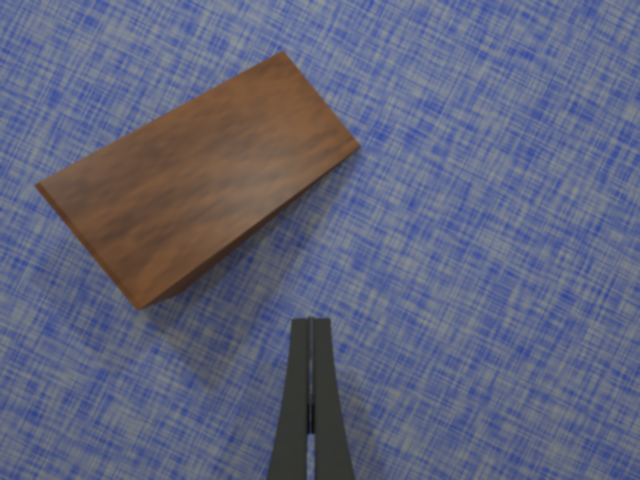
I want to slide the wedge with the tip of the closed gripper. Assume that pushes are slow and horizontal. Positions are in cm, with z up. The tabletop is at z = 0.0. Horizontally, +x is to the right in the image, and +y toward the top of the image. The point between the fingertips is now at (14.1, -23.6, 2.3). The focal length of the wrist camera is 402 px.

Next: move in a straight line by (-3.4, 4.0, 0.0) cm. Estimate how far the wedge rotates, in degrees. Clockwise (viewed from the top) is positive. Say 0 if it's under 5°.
0

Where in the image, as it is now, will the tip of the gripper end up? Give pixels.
(215, 221)

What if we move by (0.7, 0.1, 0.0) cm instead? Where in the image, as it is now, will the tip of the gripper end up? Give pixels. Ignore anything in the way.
(331, 330)
